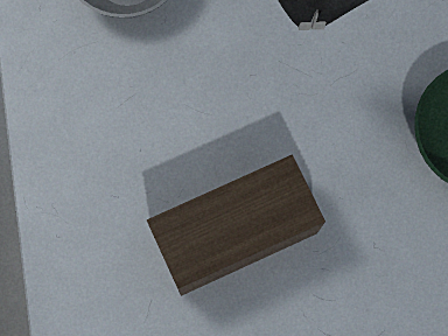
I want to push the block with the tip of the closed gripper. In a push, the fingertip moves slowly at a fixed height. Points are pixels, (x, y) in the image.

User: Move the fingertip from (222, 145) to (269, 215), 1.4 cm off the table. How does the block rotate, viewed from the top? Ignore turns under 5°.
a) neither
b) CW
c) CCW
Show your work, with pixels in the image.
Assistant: In the image, it goes mostly down.
The center of mass is at (235, 227).
The push's line passes right of the center of mass.
Pushing down, right of the center of mass, turns it clockwise.
Answer: b
